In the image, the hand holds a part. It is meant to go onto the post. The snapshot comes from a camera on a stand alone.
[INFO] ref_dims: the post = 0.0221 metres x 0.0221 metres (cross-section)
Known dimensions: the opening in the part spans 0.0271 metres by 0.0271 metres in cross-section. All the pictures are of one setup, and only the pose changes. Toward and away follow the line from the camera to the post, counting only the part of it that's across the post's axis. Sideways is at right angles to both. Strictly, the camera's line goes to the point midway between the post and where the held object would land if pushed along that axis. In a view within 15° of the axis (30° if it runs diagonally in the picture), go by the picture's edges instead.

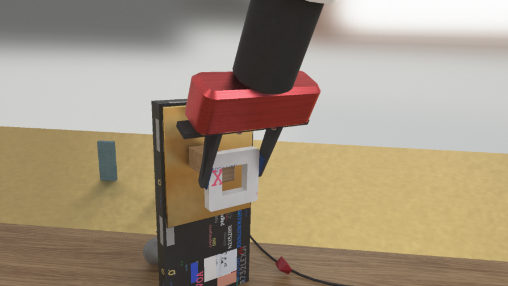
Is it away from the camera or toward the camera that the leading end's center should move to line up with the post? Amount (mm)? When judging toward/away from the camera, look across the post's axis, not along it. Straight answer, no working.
1 mm toward
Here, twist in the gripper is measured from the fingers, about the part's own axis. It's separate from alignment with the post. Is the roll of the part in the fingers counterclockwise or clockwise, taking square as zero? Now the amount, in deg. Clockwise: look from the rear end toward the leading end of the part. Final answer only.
0°
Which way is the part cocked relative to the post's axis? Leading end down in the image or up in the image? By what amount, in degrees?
0°
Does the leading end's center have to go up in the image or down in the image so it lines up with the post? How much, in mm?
2 mm up
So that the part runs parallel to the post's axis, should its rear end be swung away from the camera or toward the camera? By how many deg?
0°
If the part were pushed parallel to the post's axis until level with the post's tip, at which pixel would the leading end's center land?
(226, 174)

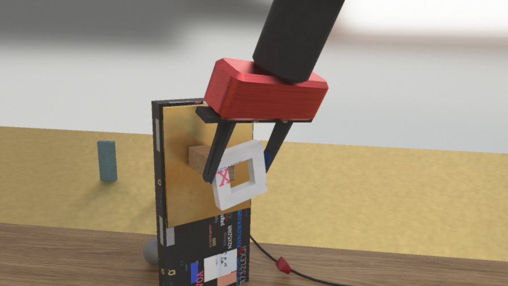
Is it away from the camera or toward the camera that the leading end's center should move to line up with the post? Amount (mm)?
3 mm toward
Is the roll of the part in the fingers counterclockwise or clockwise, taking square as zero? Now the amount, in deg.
16° counterclockwise
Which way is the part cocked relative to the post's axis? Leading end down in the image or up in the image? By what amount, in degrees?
0°
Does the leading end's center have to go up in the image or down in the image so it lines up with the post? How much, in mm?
4 mm down
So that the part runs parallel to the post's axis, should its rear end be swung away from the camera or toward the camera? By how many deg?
1° toward
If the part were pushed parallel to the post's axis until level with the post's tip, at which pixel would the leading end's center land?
(231, 169)

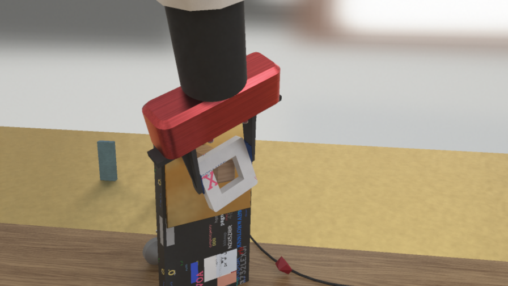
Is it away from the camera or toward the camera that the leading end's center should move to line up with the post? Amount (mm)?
4 mm away
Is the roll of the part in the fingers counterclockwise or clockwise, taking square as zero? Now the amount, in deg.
0°
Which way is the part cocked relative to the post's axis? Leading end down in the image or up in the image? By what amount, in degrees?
2° down
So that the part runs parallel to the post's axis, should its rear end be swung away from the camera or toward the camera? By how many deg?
1° toward
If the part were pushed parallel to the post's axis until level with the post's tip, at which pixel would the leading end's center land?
(222, 171)

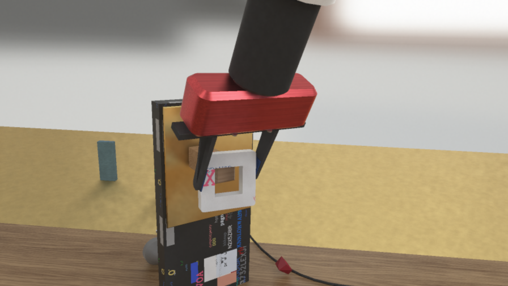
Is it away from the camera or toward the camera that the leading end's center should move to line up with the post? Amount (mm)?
1 mm away
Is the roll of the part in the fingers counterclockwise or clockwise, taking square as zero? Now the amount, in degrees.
0°
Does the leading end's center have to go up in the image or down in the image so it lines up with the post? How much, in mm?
6 mm up
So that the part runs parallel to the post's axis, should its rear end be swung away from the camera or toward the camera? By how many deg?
11° away
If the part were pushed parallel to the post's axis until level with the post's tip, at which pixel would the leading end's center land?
(222, 176)

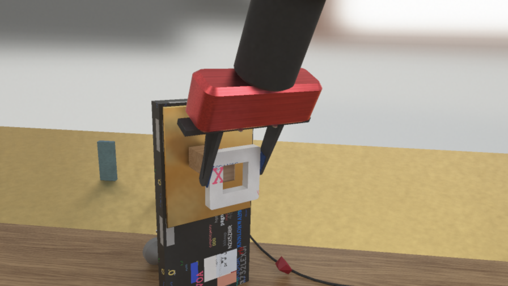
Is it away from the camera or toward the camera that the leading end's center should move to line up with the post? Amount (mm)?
0 mm
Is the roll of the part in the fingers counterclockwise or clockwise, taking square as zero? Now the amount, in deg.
0°
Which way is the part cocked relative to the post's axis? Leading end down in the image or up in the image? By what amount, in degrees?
0°
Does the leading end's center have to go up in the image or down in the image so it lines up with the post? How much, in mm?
0 mm
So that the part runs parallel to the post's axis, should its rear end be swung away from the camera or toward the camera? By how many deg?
0°
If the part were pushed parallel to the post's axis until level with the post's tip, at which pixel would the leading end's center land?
(226, 172)

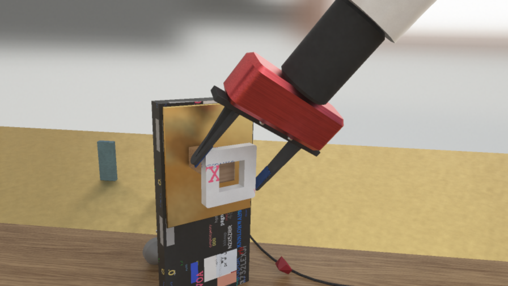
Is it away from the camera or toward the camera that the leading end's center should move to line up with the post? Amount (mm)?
2 mm away
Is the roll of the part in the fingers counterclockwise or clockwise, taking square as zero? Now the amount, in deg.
29° counterclockwise
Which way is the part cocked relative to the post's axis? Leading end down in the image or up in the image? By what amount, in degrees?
0°
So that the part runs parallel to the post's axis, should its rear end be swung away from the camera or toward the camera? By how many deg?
0°
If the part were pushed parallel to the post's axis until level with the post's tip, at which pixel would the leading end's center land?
(224, 171)

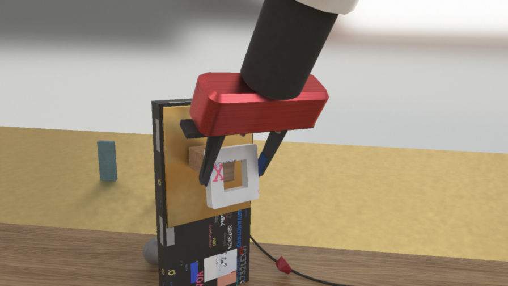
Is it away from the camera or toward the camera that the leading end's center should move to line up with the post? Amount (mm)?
0 mm
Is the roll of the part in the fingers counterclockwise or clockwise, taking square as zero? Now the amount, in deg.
1° counterclockwise
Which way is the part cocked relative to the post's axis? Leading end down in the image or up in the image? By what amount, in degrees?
10° down
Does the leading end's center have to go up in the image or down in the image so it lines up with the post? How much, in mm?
0 mm
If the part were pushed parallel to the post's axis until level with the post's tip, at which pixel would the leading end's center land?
(226, 172)

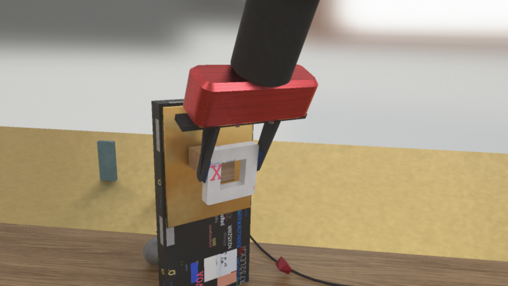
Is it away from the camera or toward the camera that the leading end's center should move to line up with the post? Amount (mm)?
1 mm away
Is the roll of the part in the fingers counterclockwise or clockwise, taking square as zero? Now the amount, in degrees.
0°
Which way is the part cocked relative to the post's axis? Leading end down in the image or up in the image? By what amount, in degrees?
4° up
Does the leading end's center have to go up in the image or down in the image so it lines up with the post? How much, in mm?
2 mm down
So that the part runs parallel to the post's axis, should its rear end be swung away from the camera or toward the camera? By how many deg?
4° toward
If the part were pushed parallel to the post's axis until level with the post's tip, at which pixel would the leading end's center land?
(226, 169)
